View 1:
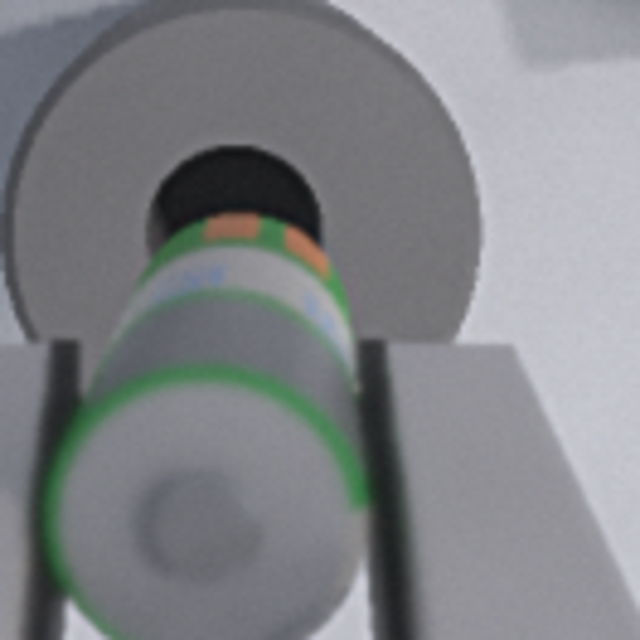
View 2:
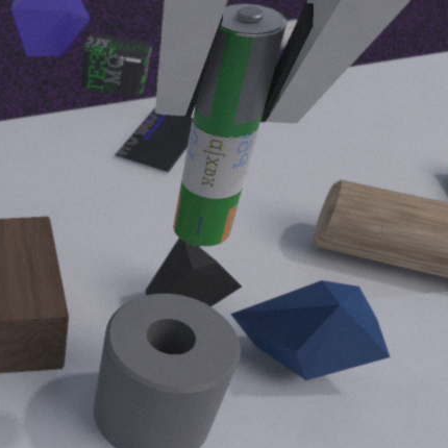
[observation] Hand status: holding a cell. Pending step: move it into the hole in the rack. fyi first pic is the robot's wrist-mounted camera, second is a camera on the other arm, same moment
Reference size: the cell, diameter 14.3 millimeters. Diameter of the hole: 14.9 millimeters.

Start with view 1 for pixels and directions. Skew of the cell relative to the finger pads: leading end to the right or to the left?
Right
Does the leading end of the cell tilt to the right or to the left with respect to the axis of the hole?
Right
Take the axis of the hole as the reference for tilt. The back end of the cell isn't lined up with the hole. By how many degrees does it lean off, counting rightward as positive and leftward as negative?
-2°
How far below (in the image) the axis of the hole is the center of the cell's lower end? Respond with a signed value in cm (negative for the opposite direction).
+0.02
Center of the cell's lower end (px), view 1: (240, 321)
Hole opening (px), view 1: (234, 233)
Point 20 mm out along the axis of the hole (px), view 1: (236, 270)
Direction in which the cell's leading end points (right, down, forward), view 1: [0.04, -0.05, 1.00]
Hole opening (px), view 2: (171, 336)
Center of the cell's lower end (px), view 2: (201, 229)
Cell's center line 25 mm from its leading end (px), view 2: (222, 138)
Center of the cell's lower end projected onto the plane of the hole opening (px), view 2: (171, 336)
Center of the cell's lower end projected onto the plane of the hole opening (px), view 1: (235, 235)
